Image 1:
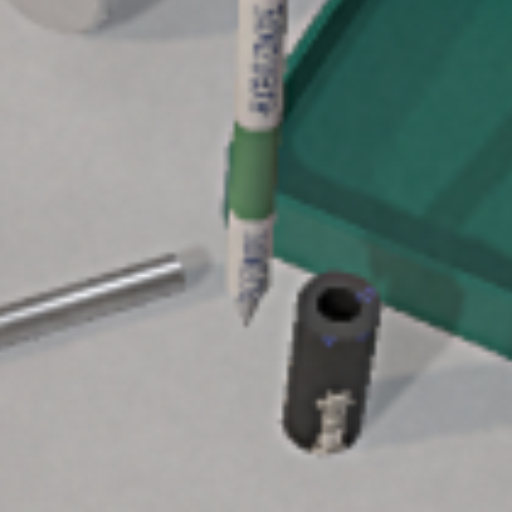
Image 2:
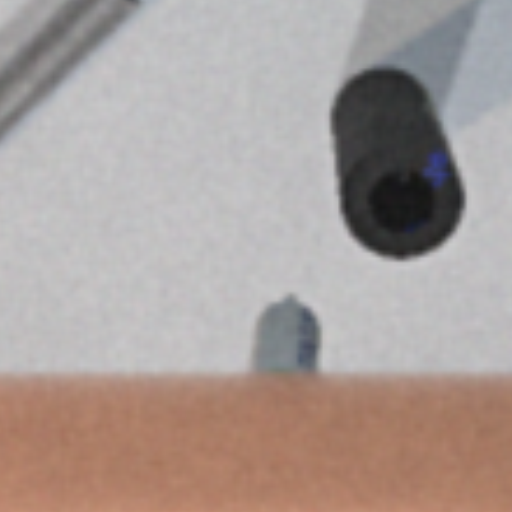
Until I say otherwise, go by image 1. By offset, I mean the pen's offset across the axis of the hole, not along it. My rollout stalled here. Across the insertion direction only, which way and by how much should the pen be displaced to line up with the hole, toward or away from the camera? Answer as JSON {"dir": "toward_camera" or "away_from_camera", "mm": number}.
{"dir": "away_from_camera", "mm": 8.4}
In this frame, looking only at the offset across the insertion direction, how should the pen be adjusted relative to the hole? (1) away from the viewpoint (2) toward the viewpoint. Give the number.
1
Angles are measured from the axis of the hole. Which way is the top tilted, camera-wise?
Away from the camera.
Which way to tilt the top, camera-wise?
Toward the camera.
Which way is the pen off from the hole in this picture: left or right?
left
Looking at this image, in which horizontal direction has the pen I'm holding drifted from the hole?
To the left.
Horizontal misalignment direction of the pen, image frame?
left
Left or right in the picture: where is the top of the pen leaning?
Left
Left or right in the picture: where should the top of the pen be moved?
Right
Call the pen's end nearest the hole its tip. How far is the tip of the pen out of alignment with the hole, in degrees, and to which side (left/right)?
2 degrees, right
